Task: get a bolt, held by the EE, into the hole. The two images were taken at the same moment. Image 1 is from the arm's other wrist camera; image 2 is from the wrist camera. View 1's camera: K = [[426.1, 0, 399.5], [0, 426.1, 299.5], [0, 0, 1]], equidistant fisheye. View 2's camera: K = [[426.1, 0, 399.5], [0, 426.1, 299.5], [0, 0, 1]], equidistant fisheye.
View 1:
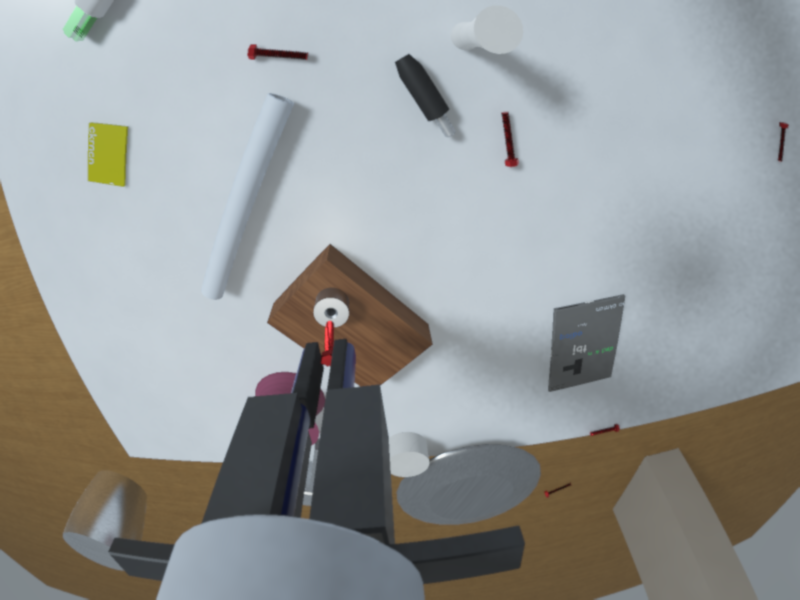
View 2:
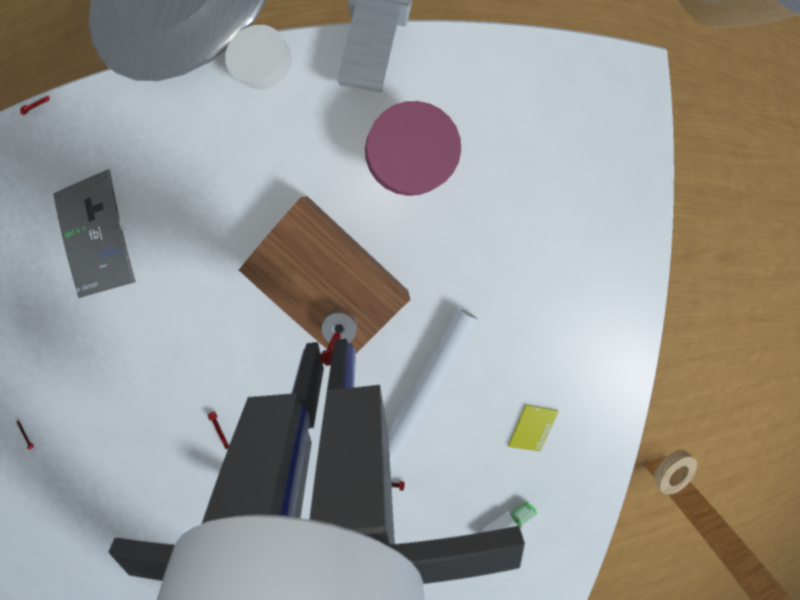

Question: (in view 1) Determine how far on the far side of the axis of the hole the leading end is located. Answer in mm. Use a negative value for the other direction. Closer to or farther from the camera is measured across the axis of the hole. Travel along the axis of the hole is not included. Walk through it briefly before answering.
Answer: View 1: leading end at (330, 323), hole at (331, 313)
View 2: leading end at (336, 336), hole at (338, 329)
Let g be the gap along the axis, d the offset away from view 1's camera, and s the offset to the right in view 1
s ≈ 0.1 mm
In view 1 it looks 4.8 mm out along the axis: 0.56 g + 0.83 d = 4.8
In view 2 it looks 3.1 mm out along the axis: 0.35 g - 0.93 d + 0.12 s = 3.1
Solving: g = 8.7 mm, d = -0.1 mm
So: -0.1

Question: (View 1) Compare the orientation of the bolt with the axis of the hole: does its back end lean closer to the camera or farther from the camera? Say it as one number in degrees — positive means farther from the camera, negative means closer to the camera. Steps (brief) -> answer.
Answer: Leading end at (330, 323)
20 mm back along its center line: (328, 351)
If it were straight, that would be at (326, 351)
The difference has a component of 0.5 px closer to the camera
At about 1.86 px/mm, that's 0.5 / 1.86 = 0.3 mm
Its back end leans asin(0.3 / 20) = 1° that way, so its leading end points farther from the camera
So: -1

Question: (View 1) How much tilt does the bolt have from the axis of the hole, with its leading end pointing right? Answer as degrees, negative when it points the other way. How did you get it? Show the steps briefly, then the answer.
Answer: Leading end at (330, 323)
20 mm back along its center line: (328, 351)
If it were straight, that would be at (326, 351)
The difference has a component of 2.1 px right
At about 2.4 px/mm, that's 2.1 / 2.4 = 0.9 mm
Its back end leans asin(0.9 / 20) = 3° that way, so its leading end points left
So: -3

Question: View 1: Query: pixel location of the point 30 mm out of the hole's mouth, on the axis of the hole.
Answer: (326, 353)

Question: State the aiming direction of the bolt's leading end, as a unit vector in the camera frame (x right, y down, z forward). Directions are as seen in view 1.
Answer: [-0.11, -0.53, 0.84]

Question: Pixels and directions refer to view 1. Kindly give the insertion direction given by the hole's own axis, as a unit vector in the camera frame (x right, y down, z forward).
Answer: [-0.07, -0.53, 0.84]

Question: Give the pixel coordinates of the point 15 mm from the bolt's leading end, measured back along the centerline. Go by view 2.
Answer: (332, 348)

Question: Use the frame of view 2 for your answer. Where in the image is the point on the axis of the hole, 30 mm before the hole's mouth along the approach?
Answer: (332, 353)

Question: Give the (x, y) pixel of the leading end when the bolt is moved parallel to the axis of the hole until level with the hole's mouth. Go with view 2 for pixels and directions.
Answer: (338, 329)

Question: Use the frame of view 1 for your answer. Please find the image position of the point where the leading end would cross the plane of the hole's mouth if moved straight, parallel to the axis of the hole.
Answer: (331, 313)
